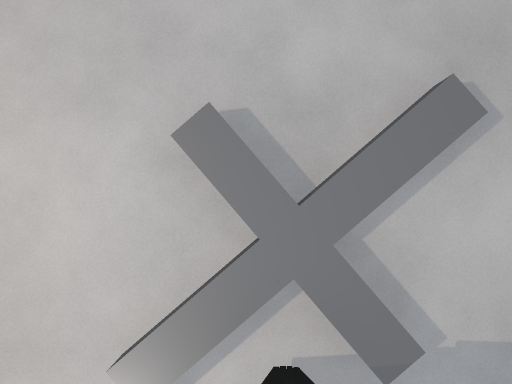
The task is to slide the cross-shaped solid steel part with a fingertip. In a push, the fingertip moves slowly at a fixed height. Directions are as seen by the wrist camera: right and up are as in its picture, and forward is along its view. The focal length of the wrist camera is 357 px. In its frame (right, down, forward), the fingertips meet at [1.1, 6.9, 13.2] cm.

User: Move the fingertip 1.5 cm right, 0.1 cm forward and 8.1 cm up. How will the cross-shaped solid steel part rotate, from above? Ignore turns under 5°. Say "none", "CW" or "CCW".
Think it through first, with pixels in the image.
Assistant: The push goes from [285, 378] to [324, 161].
In the image, it goes mostly up.
The center of mass is at [294, 240].
The push's line passes right of the center of mass.
Pushing up, right of the center of mass, turns it counterclockwise.
Answer: CCW
